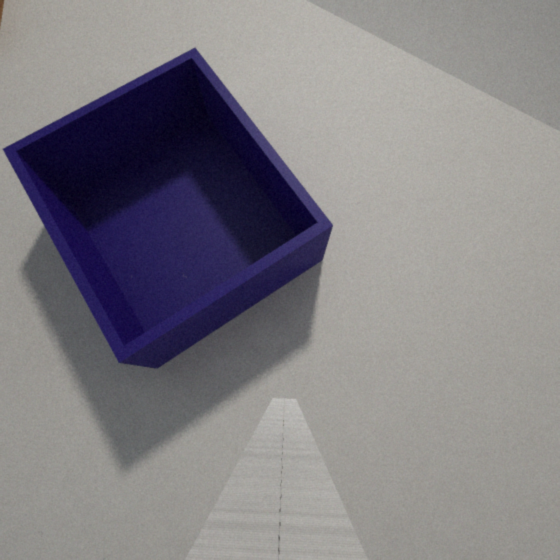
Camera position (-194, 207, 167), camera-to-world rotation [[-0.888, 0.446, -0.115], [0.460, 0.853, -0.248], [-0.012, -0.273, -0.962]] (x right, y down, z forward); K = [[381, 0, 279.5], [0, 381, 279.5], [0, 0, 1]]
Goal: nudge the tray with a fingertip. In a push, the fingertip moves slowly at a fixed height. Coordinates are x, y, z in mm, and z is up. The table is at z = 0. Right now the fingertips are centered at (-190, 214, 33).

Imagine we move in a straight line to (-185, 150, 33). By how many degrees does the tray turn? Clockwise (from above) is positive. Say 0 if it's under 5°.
0

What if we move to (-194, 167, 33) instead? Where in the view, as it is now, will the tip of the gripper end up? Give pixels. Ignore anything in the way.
(232, 288)

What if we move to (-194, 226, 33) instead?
(312, 441)

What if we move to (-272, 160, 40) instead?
(411, 172)

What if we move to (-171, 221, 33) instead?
(241, 461)

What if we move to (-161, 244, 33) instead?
(244, 551)
